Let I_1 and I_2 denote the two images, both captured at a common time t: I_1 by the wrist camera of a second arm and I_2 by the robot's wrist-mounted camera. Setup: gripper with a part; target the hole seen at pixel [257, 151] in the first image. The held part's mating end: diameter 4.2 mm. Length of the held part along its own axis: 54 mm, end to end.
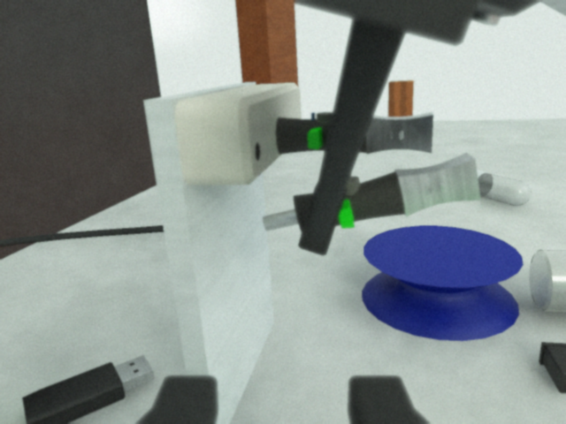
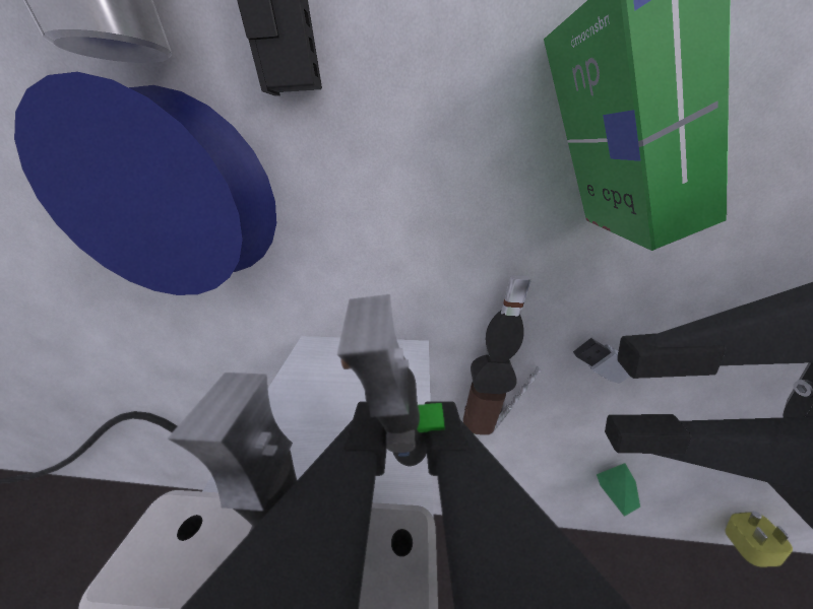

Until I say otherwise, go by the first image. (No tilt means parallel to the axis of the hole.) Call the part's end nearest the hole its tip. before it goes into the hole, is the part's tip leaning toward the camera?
yes

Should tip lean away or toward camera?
away

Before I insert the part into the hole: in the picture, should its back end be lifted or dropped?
Dropped

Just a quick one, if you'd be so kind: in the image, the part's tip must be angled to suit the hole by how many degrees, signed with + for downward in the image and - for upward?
-14°

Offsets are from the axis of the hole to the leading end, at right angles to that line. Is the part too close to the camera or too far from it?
Too far

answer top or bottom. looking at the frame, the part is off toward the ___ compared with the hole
bottom

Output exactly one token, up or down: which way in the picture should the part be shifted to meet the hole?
up

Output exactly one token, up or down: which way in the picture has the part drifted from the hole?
down
